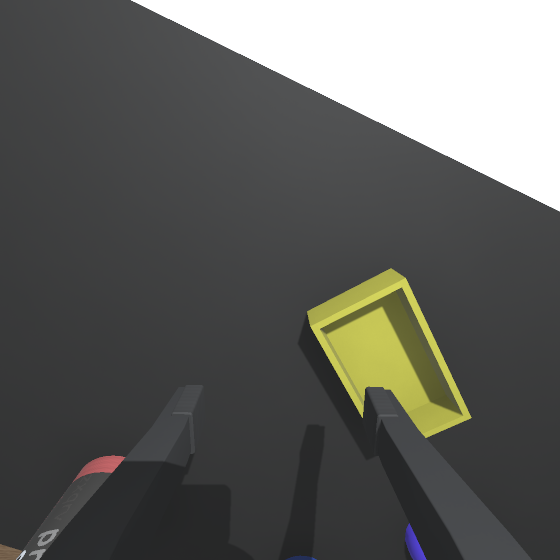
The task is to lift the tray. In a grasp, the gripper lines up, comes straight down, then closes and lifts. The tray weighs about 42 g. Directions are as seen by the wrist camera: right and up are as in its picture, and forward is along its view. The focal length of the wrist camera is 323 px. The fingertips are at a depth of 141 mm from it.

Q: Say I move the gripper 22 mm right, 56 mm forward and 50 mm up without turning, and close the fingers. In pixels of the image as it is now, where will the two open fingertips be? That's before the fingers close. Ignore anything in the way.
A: (261, 285) and (375, 286)

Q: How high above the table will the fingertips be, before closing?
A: 11 mm

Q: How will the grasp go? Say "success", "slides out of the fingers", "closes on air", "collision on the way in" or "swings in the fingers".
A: collision on the way in

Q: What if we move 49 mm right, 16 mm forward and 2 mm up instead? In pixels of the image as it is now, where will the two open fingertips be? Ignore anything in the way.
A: (313, 385) and (455, 387)

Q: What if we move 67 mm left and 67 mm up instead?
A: (50, 248) and (209, 250)

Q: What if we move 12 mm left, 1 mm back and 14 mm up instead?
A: (177, 372) and (337, 374)

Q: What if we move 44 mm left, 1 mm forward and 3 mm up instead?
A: (104, 395) and (262, 397)
